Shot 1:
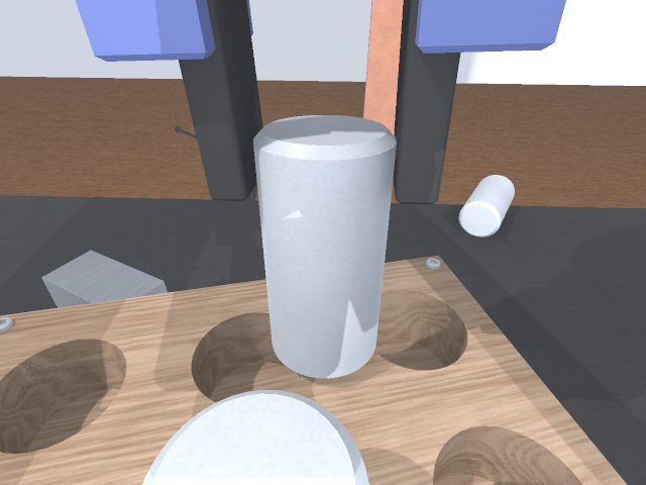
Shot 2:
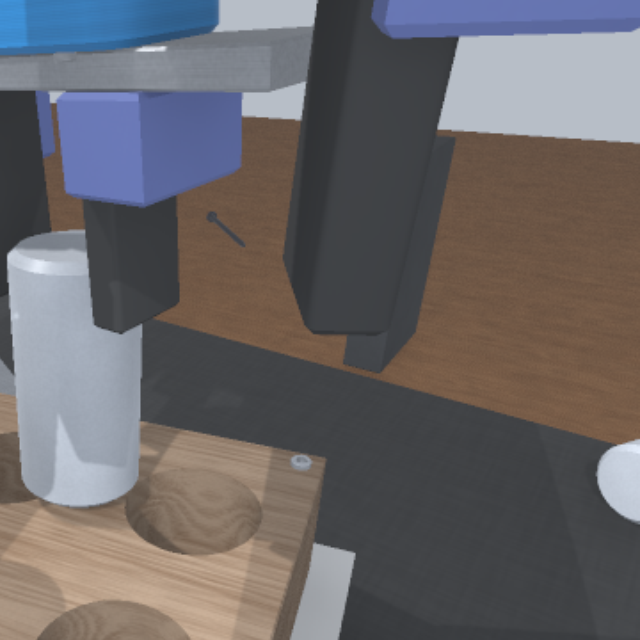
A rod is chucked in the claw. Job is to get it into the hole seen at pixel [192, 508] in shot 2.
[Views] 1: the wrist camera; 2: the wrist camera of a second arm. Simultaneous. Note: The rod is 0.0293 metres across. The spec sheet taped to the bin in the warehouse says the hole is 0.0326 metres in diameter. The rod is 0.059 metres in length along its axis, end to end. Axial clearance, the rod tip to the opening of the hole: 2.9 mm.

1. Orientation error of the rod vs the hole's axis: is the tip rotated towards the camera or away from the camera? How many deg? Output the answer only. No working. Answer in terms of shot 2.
towards, 4°

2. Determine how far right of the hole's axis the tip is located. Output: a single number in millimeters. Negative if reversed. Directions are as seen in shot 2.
-27.4

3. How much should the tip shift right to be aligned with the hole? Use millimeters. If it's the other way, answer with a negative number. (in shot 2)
+27.4

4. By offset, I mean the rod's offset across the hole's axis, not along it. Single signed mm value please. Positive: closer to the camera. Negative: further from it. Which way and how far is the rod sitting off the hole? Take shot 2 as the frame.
-8.6
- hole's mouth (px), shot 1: (412, 325)
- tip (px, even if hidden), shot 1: (324, 340)
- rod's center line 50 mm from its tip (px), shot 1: (324, 172)
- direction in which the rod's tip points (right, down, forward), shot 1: [0.00, 0.86, 0.51]
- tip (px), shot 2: (80, 478)
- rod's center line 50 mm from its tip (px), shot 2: (75, 287)
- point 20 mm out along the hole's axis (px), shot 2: (194, 439)
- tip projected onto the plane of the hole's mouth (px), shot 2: (80, 487)
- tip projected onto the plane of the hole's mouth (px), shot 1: (324, 347)

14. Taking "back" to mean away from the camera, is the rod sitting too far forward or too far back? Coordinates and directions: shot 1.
too far forward

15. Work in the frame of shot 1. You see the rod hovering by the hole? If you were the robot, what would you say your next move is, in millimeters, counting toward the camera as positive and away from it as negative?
-13.9 mm

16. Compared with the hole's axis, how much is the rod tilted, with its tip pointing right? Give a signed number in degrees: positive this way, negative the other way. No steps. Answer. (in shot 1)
+1
